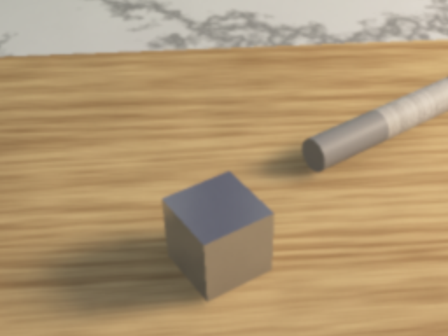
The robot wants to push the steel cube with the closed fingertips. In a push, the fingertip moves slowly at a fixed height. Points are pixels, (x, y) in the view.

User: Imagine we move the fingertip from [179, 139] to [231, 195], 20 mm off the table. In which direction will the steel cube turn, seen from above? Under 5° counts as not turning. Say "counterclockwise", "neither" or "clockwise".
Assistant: clockwise
